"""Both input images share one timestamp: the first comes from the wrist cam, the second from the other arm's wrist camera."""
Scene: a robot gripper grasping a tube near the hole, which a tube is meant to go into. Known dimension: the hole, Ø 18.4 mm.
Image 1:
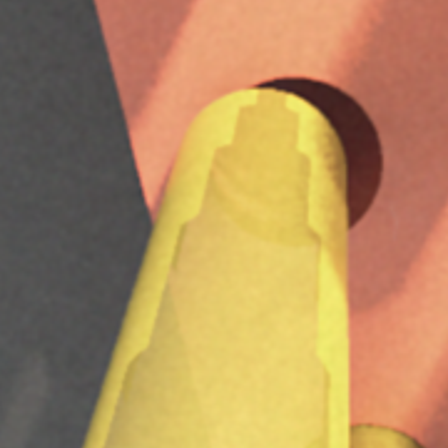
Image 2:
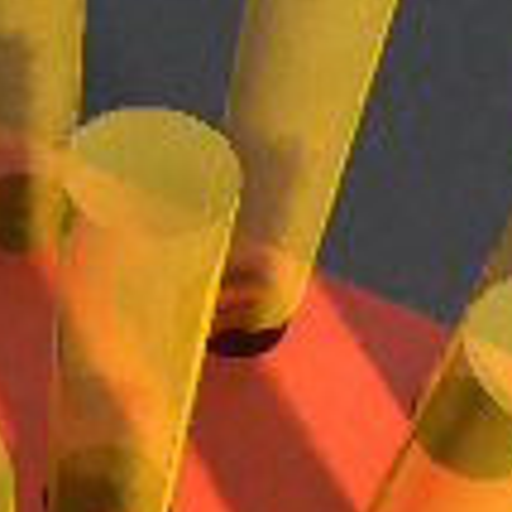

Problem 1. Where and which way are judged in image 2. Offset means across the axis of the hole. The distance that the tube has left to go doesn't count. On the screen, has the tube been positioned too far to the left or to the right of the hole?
It has been positioned too far to the right.

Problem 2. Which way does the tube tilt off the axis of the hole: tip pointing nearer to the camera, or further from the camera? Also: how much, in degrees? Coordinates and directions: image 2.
0°

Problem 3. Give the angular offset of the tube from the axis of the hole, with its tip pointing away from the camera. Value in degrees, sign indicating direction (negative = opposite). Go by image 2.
0

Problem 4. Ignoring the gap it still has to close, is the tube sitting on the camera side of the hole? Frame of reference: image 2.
No

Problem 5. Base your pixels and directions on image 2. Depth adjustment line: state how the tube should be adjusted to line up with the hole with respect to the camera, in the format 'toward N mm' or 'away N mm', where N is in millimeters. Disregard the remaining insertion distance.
toward 3.1 mm
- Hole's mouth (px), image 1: (295, 163)
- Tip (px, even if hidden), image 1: (261, 170)
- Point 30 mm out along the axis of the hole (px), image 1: (284, 266)
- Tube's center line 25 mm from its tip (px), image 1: (248, 255)
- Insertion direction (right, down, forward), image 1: [0.00, -0.47, 0.89]
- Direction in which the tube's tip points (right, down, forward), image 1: [-0.01, -0.46, 0.89]
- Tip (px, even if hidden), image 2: (245, 290)
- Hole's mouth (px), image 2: (231, 311)
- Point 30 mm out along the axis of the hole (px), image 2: (264, 179)
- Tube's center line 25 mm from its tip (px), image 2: (273, 180)
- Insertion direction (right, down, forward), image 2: [-0.02, 0.61, 0.80]
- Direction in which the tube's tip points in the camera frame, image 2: [-0.01, 0.60, 0.80]
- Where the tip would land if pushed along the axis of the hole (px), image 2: (243, 299)
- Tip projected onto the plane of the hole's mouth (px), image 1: (262, 164)
